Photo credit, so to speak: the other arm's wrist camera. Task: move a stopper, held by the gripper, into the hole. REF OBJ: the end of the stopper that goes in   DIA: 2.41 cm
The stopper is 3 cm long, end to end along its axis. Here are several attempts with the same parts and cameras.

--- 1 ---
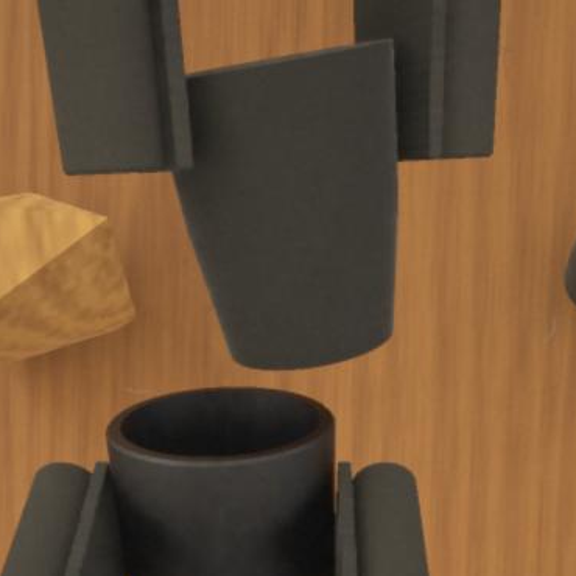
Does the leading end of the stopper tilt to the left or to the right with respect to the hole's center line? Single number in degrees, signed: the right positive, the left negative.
7.7
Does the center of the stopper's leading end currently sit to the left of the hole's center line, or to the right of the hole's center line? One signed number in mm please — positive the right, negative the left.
11
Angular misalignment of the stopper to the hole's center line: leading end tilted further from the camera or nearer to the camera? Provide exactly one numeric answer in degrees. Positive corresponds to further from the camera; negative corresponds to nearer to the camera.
3.5
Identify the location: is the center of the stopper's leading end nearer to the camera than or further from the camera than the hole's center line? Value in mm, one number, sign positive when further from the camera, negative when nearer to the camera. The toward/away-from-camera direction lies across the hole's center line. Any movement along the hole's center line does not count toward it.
4
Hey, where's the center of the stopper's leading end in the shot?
(311, 339)

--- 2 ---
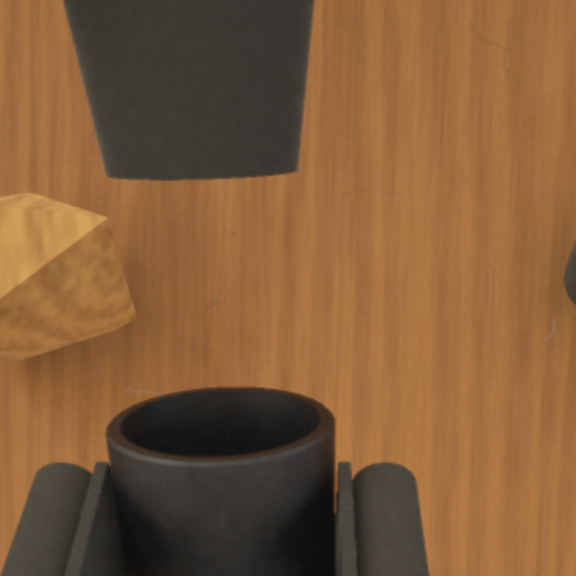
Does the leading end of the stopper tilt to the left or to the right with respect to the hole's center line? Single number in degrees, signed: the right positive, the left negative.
0.0
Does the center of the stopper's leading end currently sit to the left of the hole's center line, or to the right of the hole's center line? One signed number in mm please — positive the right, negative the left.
0
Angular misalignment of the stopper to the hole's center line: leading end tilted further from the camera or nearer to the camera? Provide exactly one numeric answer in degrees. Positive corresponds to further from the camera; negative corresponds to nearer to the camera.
0.0
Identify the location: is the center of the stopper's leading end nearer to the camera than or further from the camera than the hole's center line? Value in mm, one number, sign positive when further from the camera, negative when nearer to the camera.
0
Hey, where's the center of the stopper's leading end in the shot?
(203, 172)

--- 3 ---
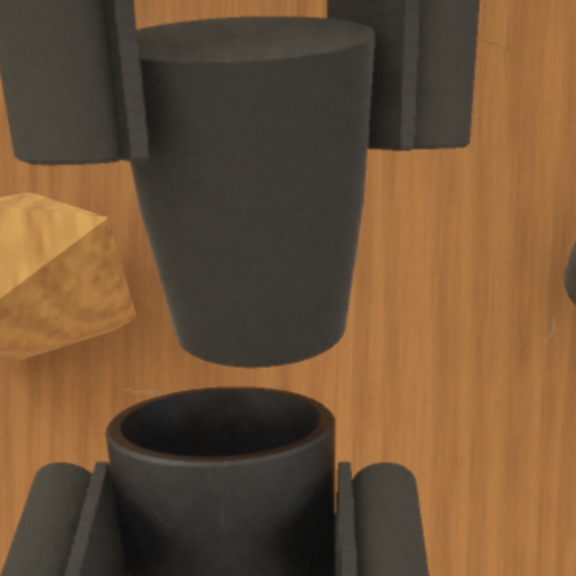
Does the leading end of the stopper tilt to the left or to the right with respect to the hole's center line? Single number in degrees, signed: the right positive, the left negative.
1.6
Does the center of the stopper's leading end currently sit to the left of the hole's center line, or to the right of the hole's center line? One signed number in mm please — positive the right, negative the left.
5
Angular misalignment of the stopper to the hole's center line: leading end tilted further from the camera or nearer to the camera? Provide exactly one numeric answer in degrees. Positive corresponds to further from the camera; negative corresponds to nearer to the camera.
11.8
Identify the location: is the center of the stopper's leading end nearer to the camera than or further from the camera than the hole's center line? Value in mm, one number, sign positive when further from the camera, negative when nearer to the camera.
2
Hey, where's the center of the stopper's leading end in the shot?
(261, 327)

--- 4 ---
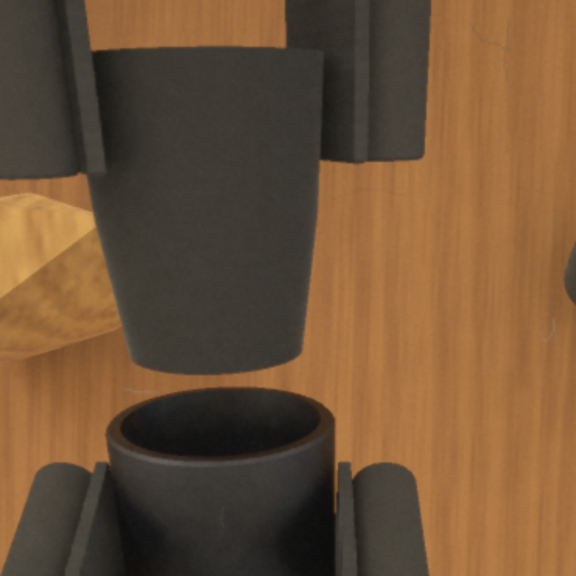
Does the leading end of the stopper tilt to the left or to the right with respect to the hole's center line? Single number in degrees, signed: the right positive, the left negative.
-0.2
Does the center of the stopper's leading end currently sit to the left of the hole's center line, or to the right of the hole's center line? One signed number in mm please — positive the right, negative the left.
0
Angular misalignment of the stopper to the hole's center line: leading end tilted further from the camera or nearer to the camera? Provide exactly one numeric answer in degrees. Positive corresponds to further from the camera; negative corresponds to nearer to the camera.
-0.1
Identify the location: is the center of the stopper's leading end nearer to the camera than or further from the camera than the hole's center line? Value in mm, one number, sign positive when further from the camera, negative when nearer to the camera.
0
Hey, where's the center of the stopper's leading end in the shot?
(217, 350)

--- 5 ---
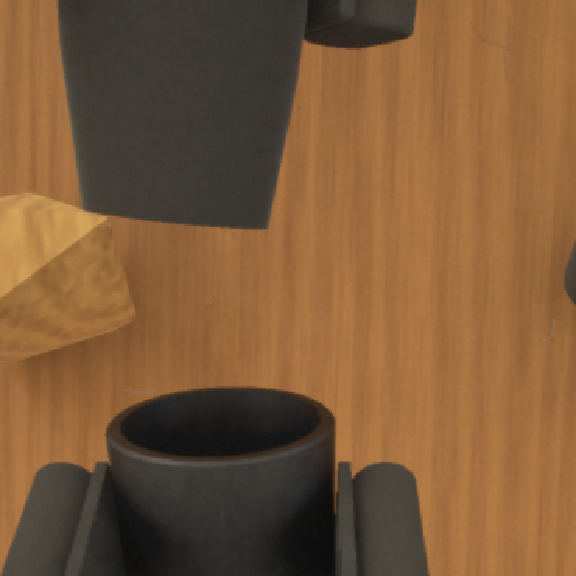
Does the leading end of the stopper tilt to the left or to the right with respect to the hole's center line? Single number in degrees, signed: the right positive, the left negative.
-7.4
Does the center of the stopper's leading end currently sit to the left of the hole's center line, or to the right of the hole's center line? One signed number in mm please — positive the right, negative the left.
-3
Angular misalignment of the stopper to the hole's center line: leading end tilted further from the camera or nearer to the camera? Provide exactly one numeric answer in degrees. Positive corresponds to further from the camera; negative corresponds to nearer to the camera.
-3.8
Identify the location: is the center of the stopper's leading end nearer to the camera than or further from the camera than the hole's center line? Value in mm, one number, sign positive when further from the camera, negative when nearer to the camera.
2
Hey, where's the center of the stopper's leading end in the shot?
(176, 219)

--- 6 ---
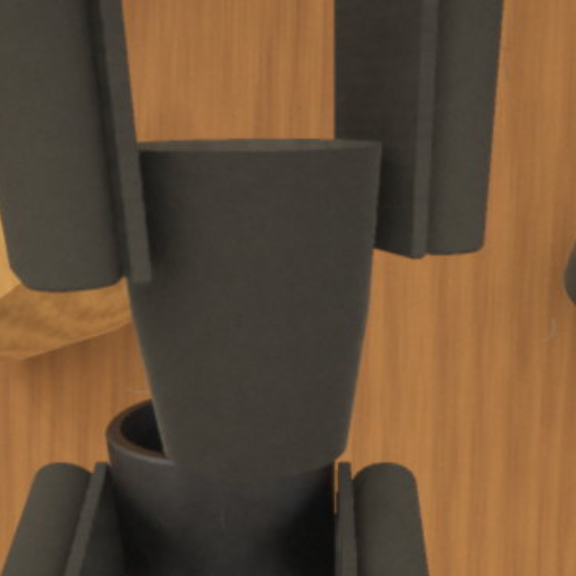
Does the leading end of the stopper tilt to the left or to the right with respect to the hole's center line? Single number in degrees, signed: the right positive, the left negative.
-0.7
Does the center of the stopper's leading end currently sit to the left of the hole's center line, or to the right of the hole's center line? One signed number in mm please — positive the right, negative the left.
4
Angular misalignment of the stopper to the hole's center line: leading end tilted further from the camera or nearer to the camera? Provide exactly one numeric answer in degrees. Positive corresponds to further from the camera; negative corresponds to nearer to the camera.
0.4
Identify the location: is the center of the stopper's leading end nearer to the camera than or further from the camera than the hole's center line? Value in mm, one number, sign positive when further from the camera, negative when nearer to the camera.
-11
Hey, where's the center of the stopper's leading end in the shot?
(256, 442)

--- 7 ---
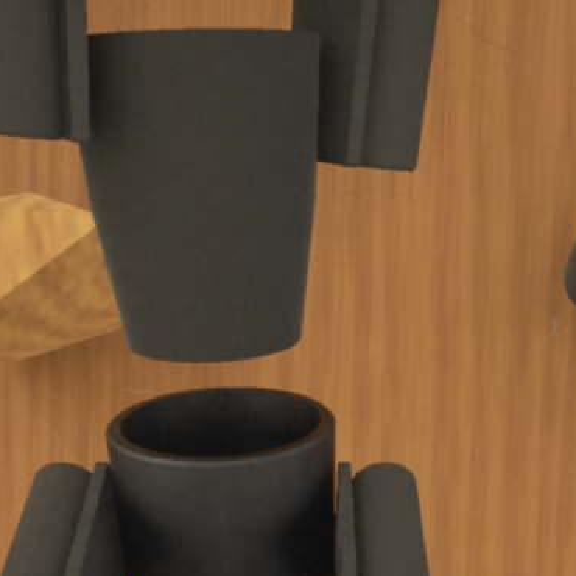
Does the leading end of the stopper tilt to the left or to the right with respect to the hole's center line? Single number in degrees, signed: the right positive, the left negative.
0.4
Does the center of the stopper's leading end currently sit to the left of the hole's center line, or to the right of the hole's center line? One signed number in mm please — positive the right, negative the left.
0
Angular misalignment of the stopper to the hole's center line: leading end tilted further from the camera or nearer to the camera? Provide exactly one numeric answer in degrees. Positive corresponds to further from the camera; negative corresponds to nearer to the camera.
0.1
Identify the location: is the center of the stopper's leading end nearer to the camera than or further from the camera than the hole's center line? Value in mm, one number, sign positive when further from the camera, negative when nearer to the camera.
0
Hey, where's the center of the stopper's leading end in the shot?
(215, 339)
